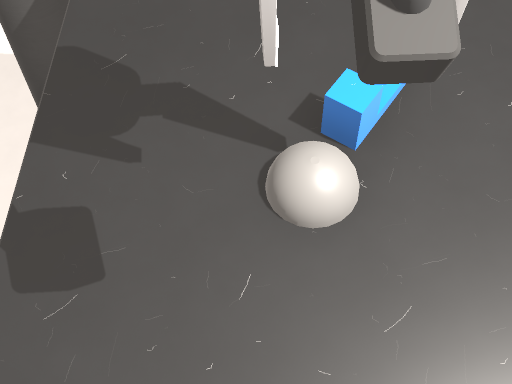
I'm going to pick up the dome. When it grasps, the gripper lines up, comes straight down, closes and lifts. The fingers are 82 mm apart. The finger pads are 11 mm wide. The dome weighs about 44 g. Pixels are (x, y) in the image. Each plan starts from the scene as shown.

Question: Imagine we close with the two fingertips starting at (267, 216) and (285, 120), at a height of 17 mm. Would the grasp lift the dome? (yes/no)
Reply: no

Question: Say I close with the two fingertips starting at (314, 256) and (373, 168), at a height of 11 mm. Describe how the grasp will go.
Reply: A finger catches its edge, and pushes it aside.
